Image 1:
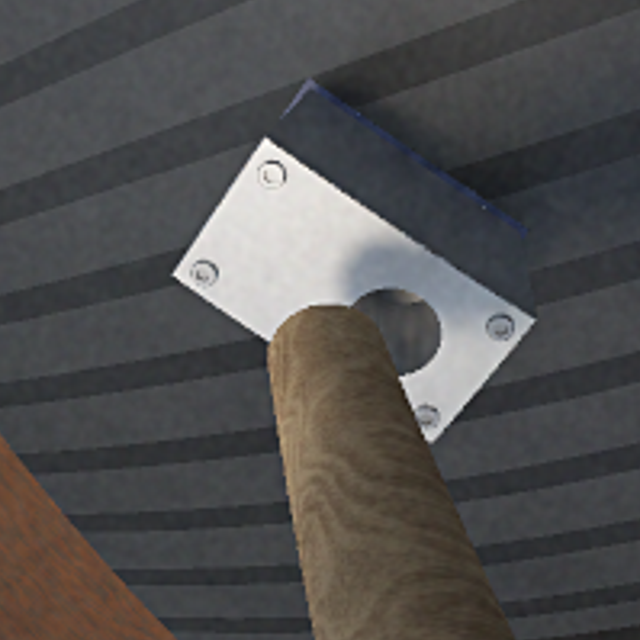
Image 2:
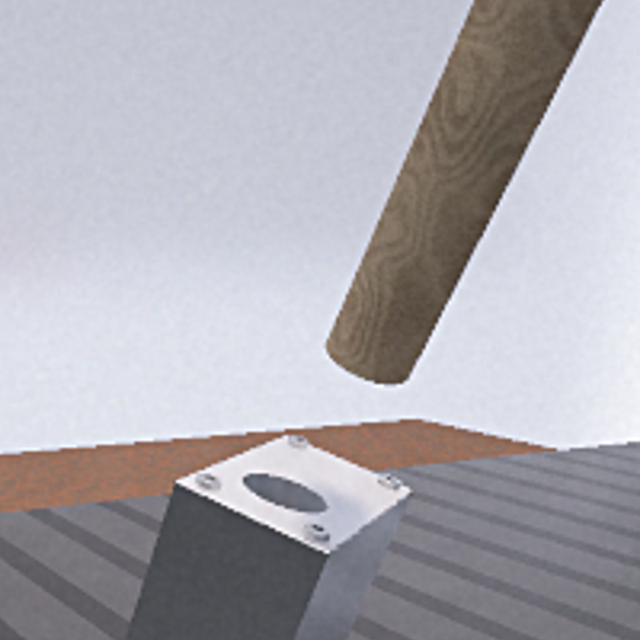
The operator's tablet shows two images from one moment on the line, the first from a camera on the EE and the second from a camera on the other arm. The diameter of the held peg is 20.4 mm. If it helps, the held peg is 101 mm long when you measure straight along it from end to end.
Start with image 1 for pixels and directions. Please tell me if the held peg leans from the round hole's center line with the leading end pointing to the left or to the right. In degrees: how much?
15° left
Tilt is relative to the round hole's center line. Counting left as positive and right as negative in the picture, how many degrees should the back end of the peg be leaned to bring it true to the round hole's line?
15°
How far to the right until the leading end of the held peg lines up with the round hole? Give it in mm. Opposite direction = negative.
11
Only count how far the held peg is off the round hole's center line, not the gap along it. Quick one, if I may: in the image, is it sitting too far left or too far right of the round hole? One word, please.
left
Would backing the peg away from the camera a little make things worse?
No
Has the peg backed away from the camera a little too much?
No
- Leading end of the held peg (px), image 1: [327, 356]
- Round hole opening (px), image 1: [391, 333]
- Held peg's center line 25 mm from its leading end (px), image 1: [349, 434]
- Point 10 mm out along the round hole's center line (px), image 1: [388, 354]
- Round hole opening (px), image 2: [284, 492]
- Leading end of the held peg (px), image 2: [367, 359]
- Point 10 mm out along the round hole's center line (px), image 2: [300, 452]
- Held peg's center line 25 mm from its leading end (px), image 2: [417, 253]
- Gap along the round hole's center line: 32 mm
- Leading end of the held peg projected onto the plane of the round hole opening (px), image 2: [317, 487]
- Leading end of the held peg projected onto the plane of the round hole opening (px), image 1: [348, 286]
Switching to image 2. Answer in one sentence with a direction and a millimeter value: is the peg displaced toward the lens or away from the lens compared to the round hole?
It is displaced 12 mm away from the lens.
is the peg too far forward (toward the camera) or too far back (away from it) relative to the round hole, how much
too far back, 12 mm
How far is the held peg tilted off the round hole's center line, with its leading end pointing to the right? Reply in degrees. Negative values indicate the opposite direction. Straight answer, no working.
-3
